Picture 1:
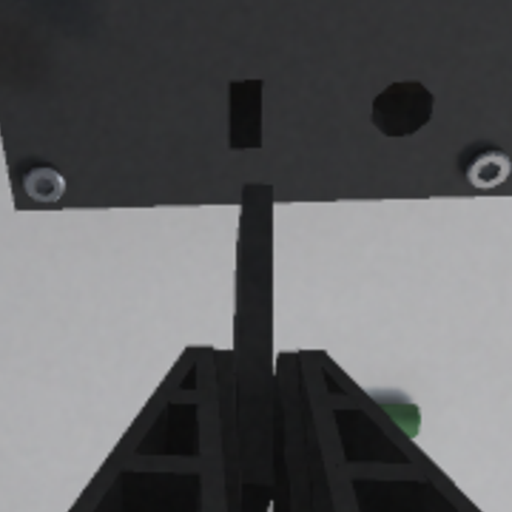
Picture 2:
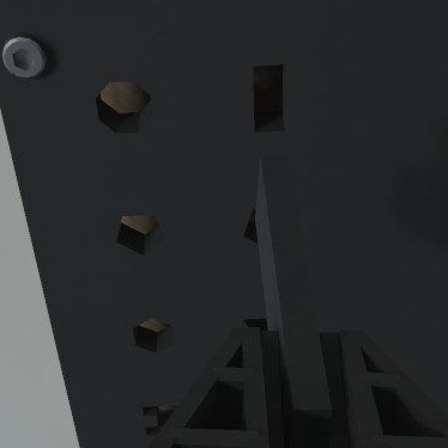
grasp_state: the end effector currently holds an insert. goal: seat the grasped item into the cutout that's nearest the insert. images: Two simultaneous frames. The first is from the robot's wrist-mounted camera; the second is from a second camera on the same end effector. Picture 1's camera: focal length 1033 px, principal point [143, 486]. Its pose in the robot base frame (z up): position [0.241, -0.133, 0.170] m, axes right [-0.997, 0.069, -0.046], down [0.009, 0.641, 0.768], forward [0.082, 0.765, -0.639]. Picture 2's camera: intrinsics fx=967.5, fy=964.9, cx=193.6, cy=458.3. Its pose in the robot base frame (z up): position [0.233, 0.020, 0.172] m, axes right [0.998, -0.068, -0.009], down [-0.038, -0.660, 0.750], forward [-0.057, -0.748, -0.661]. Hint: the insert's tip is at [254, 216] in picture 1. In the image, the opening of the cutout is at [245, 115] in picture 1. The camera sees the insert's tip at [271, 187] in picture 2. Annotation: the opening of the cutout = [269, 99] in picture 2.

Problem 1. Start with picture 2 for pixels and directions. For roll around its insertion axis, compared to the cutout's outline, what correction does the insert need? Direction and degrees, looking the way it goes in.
Counterclockwise 5°
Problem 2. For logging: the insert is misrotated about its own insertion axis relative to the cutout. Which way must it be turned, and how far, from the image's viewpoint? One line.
counterclockwise 5 degrees
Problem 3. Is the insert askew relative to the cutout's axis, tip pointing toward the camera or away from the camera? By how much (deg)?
Away, 1 degree
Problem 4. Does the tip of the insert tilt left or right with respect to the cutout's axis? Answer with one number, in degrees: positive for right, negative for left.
-2
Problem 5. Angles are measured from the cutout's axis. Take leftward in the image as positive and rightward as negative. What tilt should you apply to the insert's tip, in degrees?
-2°
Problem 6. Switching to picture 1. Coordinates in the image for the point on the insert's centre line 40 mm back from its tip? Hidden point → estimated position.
[250, 455]
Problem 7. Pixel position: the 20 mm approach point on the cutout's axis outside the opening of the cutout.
[248, 198]
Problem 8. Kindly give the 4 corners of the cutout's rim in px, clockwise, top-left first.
[228, 80], [262, 79], [261, 148], [229, 149]
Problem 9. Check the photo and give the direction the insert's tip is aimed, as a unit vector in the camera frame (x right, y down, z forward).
[0.08, -0.78, 0.62]
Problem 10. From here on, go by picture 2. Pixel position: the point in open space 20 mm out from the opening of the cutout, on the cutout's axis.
[275, 172]
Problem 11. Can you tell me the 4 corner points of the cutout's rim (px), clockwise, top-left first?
[253, 66], [284, 64], [284, 130], [254, 132]
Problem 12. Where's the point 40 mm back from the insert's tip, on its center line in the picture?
[300, 391]
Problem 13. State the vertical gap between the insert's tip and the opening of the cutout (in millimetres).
24 mm
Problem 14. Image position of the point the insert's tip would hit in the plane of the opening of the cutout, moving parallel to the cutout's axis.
[264, 98]
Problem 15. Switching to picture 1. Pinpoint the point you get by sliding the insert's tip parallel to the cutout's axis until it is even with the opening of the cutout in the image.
[250, 116]
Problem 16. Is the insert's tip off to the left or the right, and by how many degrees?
The right, 2°
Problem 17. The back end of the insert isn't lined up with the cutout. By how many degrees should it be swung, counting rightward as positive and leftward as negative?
+2°
